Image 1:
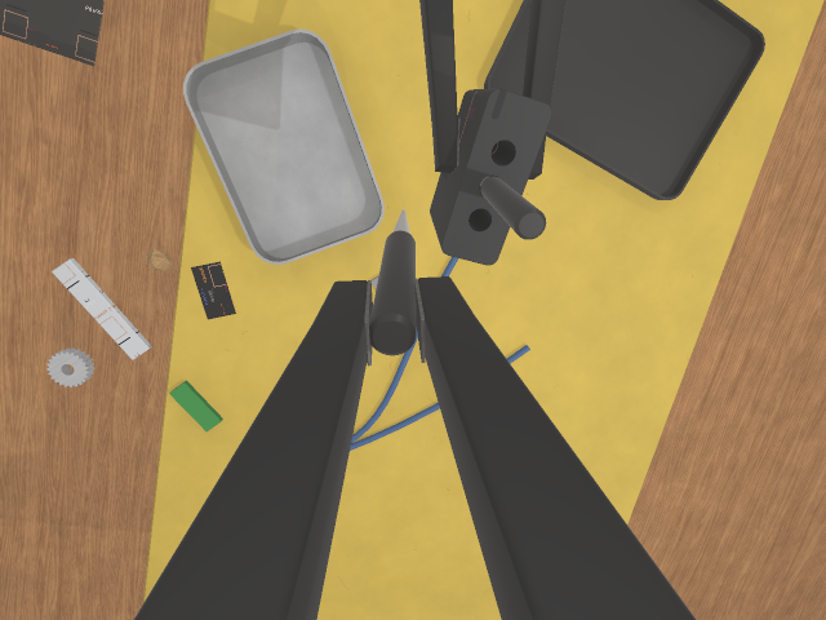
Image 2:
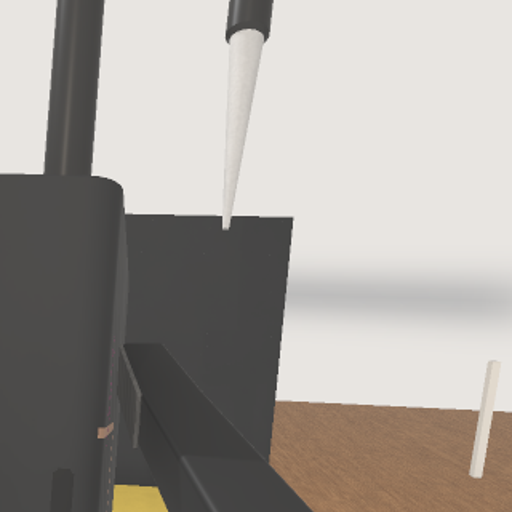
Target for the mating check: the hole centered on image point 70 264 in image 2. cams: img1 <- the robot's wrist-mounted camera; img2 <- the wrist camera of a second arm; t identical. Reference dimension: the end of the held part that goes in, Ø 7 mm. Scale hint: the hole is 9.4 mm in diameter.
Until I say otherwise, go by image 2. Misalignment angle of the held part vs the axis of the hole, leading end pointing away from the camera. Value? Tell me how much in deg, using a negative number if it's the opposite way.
-1.1
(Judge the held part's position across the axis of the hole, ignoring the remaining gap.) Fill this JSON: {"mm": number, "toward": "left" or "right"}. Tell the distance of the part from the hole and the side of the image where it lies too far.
{"mm": 31.6, "toward": "right"}
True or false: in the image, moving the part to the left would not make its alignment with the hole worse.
True
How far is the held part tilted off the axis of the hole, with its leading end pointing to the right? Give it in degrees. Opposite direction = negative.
-2.5
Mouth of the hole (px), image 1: (480, 220)
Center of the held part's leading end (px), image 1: (403, 211)
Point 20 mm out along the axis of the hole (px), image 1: (490, 234)
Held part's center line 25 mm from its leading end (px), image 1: (401, 229)
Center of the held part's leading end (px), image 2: (225, 228)
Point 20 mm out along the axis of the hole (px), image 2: (77, 170)
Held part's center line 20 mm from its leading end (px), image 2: (236, 135)
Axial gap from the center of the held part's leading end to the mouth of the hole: 9.5 mm
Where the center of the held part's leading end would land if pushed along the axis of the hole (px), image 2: (222, 274)
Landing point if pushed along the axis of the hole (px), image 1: (403, 205)
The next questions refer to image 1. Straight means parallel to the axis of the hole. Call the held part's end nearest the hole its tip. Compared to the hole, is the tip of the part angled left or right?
Right.
